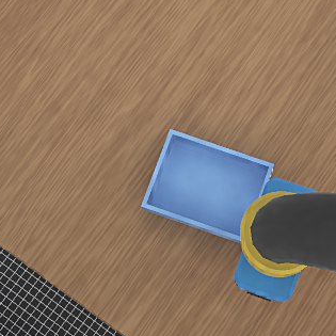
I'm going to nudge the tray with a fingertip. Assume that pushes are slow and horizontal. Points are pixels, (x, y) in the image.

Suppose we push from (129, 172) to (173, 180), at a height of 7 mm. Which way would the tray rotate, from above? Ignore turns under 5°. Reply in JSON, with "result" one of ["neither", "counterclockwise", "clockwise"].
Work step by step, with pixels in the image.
In the image, it goes mostly right.
The center of mass is at (208, 188).
The push's line passes through the center of mass.
Pushing right, through the center of mass, slides it with almost no turn.
Answer: {"result": "neither"}
